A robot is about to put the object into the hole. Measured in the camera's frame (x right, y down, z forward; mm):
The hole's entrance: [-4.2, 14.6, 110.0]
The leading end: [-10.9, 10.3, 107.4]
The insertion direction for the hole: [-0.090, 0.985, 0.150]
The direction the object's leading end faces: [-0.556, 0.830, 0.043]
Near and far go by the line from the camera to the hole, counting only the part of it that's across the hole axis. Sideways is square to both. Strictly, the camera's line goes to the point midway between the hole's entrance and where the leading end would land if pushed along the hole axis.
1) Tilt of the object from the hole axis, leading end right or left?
Left
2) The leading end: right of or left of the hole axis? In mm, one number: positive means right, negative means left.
-7.2
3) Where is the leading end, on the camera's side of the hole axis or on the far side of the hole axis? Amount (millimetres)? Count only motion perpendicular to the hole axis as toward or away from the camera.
Camera's side, 1.6 mm
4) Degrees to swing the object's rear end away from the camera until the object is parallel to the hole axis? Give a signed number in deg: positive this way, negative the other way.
-4
